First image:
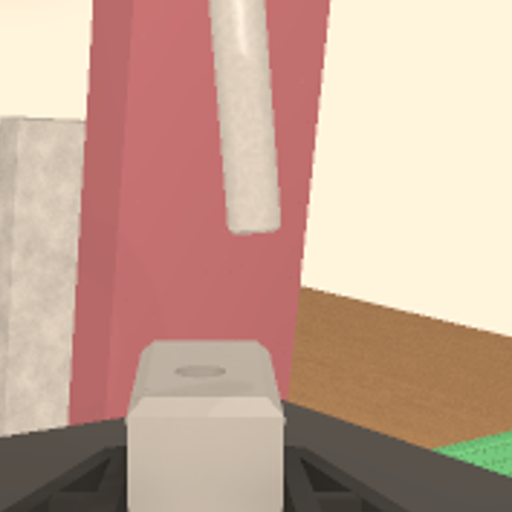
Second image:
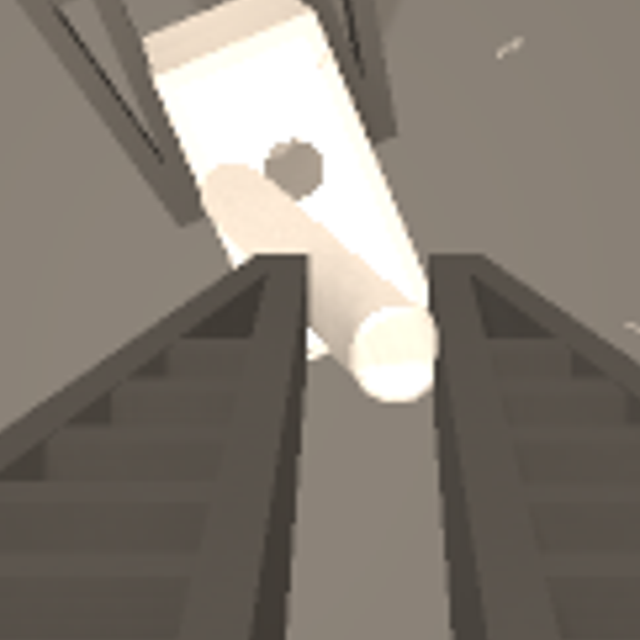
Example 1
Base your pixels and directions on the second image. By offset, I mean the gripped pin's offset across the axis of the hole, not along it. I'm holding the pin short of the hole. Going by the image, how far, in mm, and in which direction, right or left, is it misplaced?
7 mm, left

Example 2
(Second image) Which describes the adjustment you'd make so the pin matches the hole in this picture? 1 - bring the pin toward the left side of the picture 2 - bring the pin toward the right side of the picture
2

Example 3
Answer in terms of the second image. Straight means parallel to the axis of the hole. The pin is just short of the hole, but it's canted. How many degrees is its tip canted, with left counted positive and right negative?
+5°
